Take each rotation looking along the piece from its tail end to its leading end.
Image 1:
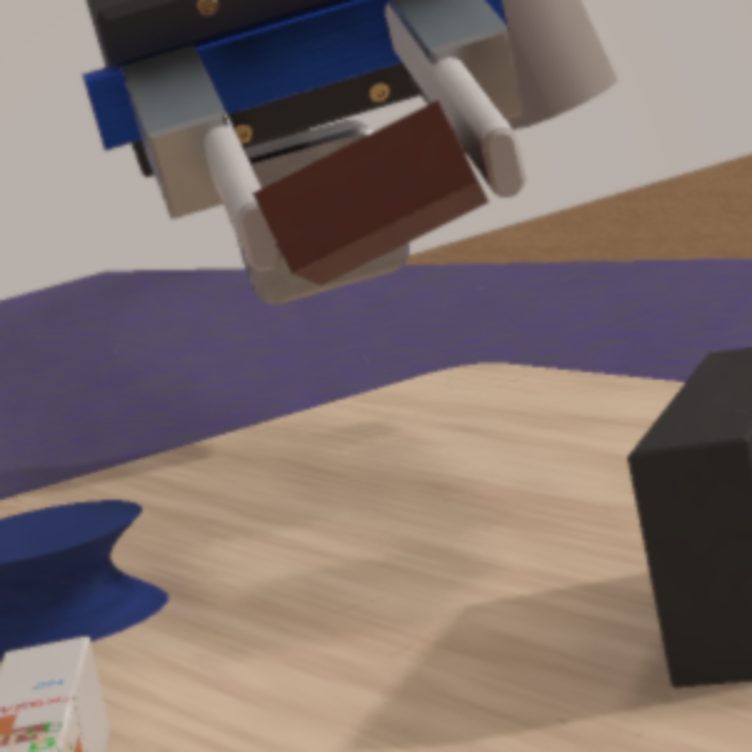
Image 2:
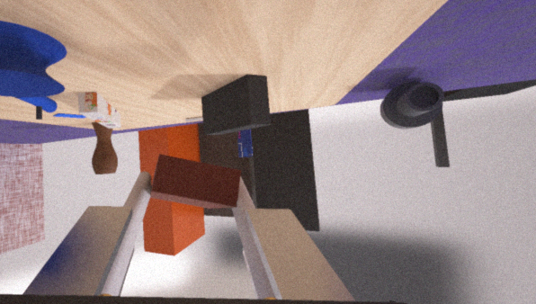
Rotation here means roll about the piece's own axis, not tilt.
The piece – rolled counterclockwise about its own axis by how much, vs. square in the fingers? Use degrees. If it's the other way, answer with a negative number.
-9

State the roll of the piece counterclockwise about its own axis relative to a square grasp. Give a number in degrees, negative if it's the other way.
-9

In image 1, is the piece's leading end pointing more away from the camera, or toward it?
Toward
